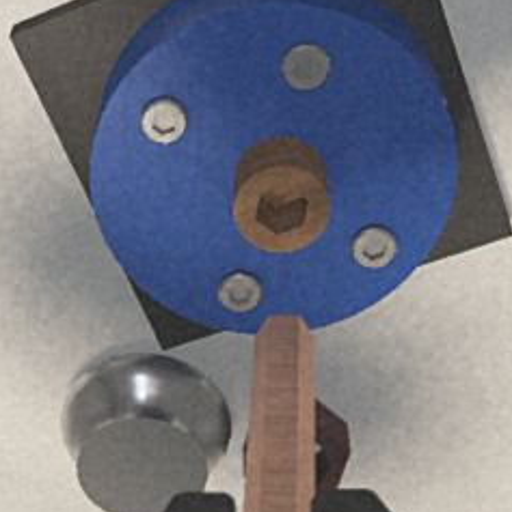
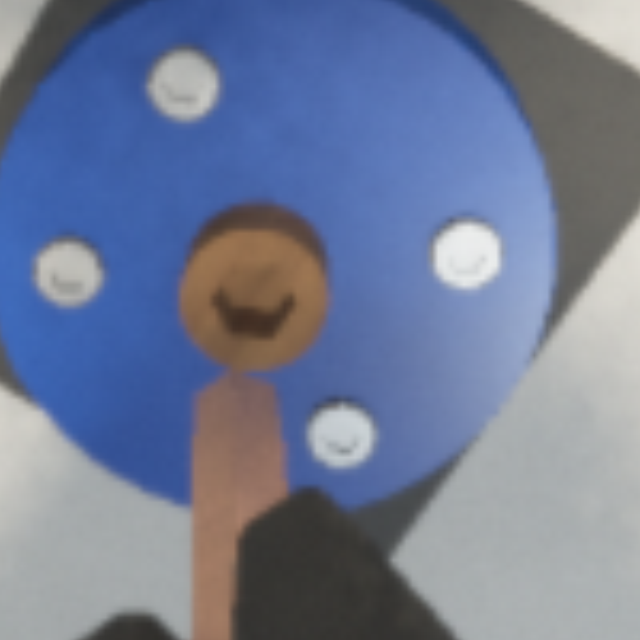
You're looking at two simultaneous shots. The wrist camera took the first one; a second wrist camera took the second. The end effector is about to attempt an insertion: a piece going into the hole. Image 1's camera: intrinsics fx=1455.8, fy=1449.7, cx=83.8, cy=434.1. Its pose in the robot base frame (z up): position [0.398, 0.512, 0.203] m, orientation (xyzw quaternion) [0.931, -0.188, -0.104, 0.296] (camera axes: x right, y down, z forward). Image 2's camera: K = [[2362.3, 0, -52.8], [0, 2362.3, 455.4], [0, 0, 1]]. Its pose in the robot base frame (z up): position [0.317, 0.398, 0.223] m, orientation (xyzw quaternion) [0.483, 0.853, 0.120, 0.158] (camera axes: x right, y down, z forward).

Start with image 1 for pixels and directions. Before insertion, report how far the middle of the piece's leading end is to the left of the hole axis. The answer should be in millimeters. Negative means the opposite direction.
+0.5
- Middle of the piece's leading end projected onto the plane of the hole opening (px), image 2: (252, 291)
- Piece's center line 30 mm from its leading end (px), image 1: (279, 488)
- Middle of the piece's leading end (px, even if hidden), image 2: (238, 410)
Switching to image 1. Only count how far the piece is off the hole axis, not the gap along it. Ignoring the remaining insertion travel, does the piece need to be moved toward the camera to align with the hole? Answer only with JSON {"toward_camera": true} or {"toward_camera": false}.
{"toward_camera": true}
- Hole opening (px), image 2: (253, 301)
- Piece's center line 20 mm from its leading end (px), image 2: (241, 512)
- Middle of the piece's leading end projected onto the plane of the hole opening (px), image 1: (277, 215)
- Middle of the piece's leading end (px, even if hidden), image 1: (284, 335)
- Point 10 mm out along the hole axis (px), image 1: (283, 246)
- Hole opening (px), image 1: (281, 210)
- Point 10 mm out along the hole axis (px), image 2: (249, 337)
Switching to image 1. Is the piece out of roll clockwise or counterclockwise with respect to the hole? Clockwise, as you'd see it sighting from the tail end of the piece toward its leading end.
Clockwise
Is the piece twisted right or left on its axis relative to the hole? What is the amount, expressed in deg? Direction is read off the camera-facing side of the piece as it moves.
Right, 20°
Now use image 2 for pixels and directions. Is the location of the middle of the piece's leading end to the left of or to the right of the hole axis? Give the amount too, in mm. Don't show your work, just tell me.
Left, 0.2 mm
